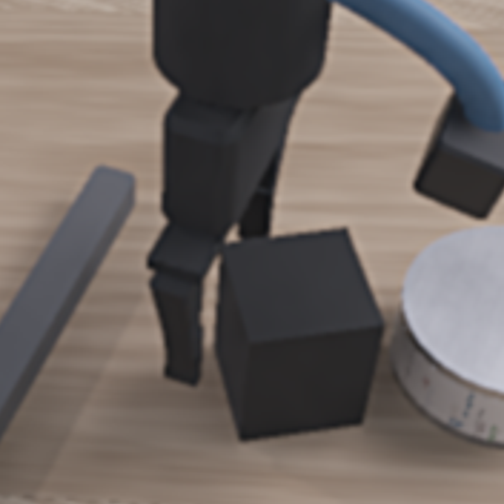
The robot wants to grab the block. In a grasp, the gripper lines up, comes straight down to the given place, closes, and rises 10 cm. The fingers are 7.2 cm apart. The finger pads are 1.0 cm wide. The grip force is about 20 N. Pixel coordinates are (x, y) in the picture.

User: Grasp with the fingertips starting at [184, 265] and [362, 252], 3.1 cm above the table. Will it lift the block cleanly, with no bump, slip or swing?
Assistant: No
